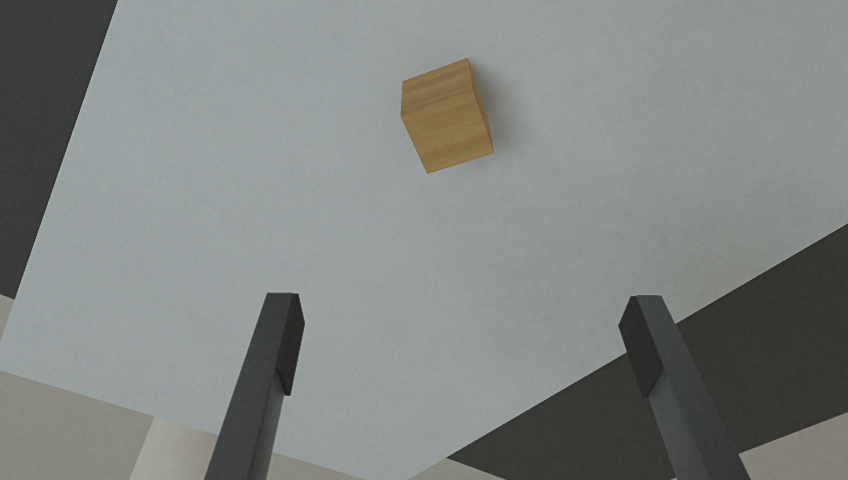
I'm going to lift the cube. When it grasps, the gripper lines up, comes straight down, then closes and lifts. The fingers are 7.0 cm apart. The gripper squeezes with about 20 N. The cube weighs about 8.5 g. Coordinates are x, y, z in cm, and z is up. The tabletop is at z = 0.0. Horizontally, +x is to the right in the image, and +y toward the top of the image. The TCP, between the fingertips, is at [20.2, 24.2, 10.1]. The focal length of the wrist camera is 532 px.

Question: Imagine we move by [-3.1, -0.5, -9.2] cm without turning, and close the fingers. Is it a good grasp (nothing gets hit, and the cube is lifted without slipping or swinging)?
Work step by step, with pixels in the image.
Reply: Open fingertips: [259, 114] and [459, 116]
Their height above the table: 0.9 cm
Way in: a finger hits the cube at [465, 125].
Answer: No
